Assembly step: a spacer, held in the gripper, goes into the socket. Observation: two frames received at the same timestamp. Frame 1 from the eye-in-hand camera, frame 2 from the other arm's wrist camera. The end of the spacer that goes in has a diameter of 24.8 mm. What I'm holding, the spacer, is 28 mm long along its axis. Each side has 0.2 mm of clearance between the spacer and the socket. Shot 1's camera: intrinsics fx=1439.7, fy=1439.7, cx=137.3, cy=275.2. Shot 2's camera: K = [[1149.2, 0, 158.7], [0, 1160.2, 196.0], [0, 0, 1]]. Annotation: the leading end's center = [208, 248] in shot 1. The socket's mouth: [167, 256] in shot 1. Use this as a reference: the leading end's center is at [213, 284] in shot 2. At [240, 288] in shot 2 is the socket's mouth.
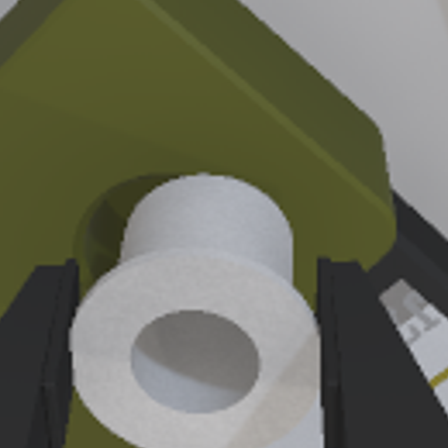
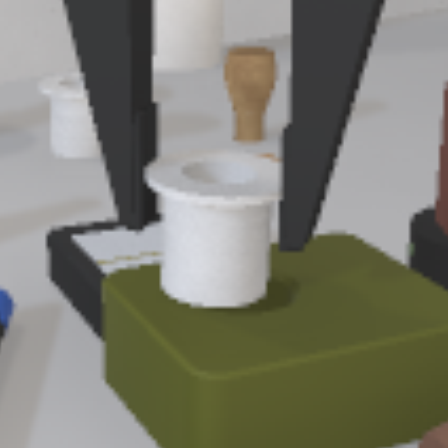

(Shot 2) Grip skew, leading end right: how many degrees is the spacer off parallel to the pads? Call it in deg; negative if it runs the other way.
-2
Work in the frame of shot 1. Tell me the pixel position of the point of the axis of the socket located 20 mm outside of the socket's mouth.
[160, 336]
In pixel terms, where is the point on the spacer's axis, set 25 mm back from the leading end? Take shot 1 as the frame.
[196, 351]
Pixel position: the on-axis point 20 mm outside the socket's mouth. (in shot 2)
[242, 206]
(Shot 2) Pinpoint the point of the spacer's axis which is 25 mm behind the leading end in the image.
[219, 182]
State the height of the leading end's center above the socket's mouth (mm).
0.7 mm
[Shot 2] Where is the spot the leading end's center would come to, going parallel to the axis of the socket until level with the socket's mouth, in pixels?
[213, 287]
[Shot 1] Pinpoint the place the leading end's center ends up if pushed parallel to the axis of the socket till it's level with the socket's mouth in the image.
[208, 245]
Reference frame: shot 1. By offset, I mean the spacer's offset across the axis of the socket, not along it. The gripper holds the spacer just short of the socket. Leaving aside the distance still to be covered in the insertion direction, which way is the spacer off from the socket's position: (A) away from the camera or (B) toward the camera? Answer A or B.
B
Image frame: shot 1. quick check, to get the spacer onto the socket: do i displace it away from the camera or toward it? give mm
away from the camera, 2.3 mm
